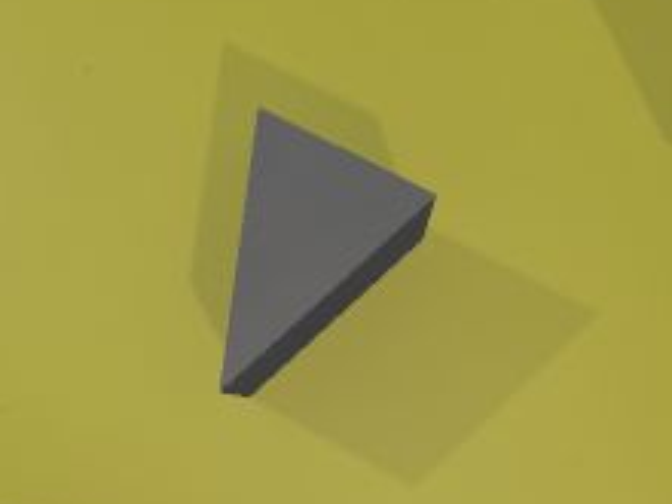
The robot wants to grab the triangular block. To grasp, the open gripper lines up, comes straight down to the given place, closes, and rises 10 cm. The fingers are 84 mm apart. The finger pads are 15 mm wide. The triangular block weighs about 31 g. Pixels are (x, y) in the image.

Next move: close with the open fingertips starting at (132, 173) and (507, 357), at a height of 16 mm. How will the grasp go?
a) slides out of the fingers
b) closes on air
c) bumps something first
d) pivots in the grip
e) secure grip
e
